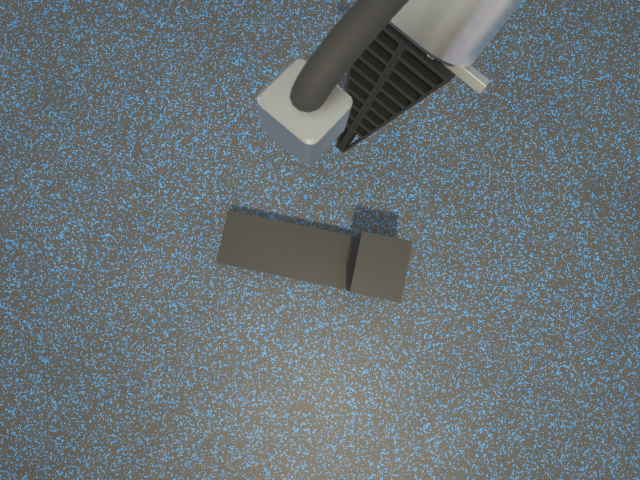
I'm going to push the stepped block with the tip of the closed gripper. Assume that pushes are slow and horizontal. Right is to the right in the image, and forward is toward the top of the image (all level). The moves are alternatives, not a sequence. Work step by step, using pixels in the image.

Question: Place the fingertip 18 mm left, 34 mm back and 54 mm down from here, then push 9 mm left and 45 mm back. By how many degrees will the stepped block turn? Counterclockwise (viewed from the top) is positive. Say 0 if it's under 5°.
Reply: Center of mass: (335, 259)
Path: (319, 204) to (308, 257)
Looking along the push, its line passes 23 mm right of the center of mass.
Pushing on the right turns it counterclockwise.
Answer: 25

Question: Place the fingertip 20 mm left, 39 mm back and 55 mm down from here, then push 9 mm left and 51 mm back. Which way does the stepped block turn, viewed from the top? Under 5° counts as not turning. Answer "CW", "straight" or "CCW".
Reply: Center of mass: (335, 259)
Path: (316, 210) to (306, 270)
Looking along the push, its line passes 23 mm right of the center of mass.
Pushing on the right turns it counterclockwise.
Answer: CCW
